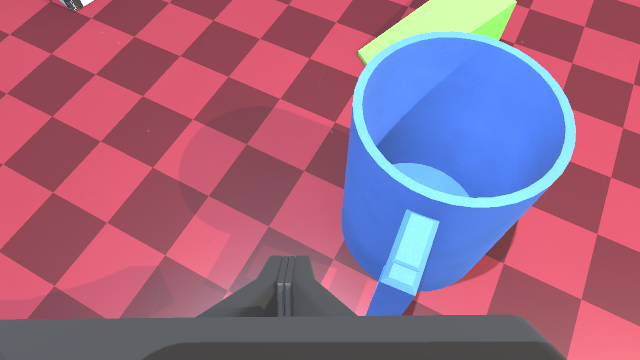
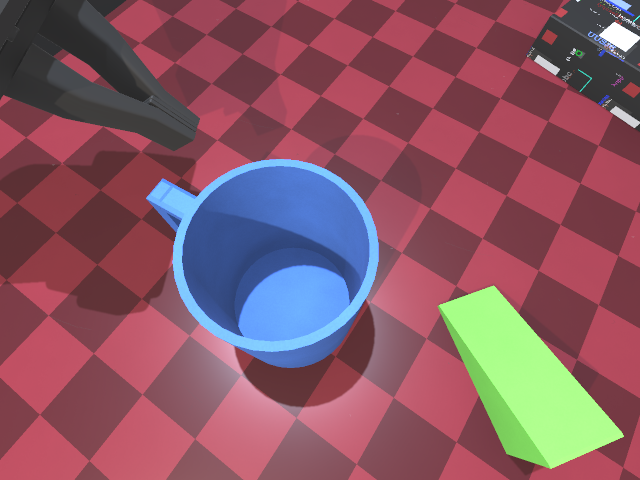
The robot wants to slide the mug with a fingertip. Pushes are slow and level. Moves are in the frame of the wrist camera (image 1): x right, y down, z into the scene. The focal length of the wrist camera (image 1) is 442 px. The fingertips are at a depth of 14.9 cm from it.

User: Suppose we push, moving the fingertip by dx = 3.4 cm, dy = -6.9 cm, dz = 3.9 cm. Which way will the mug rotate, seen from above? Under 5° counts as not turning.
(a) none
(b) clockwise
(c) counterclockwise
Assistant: b
